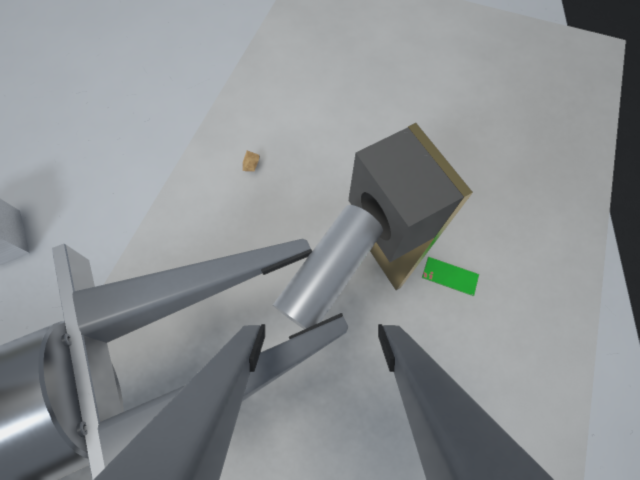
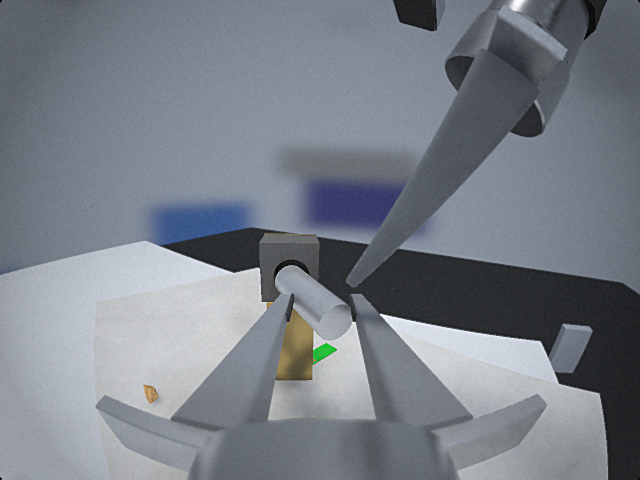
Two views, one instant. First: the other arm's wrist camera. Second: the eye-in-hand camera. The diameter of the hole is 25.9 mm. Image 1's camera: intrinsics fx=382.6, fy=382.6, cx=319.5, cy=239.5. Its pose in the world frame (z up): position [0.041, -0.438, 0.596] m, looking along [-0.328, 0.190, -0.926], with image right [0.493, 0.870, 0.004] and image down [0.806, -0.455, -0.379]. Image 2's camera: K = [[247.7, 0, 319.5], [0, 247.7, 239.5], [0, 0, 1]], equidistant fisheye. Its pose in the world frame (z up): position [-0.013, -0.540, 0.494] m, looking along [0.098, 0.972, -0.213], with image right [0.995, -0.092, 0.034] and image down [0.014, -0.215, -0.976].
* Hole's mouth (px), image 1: (375, 216)
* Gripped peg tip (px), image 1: (363, 219)
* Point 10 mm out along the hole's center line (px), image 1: (357, 225)
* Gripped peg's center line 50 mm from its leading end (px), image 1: (302, 305)
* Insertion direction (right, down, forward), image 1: [0.87, -0.46, 0.19]
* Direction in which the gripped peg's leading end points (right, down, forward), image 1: [0.57, -0.78, 0.26]
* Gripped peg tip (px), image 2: (289, 280)
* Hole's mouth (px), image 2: (291, 276)
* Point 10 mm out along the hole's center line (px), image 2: (291, 282)
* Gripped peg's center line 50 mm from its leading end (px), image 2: (328, 316)
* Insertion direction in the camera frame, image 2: [-0.09, -0.22, 0.97]
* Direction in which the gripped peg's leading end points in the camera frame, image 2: [-0.51, -0.25, 0.82]
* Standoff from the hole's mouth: 5.9 mm
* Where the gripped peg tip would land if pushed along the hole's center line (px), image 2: (289, 276)
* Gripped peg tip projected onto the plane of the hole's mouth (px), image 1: (373, 214)
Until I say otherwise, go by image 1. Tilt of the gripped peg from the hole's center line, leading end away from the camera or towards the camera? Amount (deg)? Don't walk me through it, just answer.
Away, 6°
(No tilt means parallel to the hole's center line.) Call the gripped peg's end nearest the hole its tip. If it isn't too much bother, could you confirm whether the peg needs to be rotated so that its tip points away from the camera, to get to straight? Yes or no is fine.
No
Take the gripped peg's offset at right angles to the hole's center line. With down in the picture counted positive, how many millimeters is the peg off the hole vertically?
-1.3 mm
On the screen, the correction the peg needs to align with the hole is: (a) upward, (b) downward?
(b) downward
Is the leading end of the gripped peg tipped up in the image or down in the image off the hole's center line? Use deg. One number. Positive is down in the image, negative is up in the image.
-25
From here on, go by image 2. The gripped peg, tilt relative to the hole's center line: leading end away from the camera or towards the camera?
Towards
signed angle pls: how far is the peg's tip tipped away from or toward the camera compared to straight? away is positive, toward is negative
-2°
